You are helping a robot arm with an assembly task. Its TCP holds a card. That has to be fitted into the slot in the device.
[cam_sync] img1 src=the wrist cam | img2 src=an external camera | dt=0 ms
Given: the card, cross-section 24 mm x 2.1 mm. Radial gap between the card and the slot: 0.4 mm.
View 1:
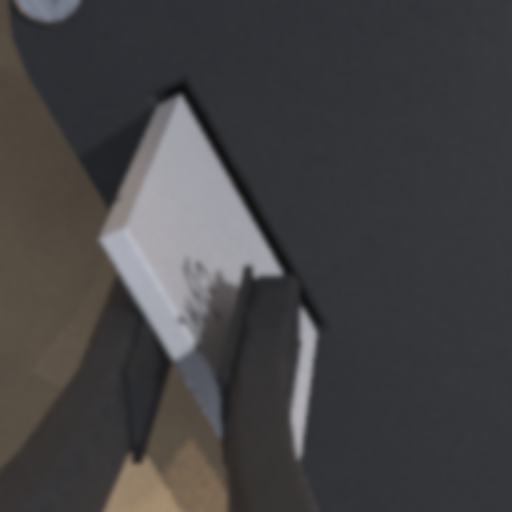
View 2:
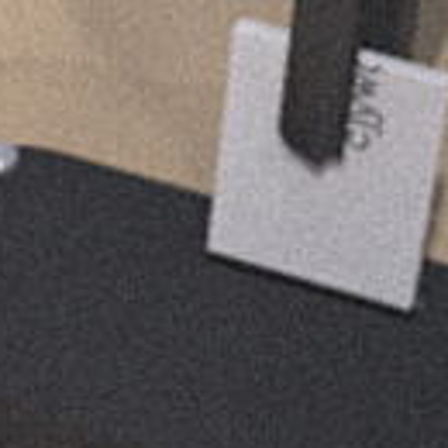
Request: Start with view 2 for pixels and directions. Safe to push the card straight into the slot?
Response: Yes. It's lined up and straight, so guide it straight in.
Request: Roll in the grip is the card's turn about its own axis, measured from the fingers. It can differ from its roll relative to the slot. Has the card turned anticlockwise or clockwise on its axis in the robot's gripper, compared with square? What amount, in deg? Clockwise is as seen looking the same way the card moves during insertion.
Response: Anticlockwise, 27 degrees
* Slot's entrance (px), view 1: [240, 215]
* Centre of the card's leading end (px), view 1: [239, 221]
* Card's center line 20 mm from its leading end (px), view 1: [216, 311]
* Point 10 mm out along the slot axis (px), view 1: [229, 257]
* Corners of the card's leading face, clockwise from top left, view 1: [158, 105], [180, 94], [316, 331], [295, 341]
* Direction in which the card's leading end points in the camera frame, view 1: [0.00, -0.40, 0.92]
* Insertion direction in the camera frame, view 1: [0.00, -0.40, 0.91]
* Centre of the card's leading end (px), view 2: [310, 274]
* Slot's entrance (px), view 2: [311, 280]
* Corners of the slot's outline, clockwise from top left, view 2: [213, 243], [419, 304], [412, 319], [205, 257]
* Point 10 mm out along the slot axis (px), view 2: [320, 214]
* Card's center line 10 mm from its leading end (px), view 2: [320, 207]
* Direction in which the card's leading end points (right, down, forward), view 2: [-0.01, 0.79, 0.61]
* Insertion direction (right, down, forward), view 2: [-0.01, 0.79, 0.61]
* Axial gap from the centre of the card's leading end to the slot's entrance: 0.8 mm
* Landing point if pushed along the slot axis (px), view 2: [309, 279]
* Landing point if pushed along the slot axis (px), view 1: [240, 218]
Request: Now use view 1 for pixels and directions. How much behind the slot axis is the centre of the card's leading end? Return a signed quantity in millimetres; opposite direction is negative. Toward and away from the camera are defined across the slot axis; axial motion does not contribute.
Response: 0.3
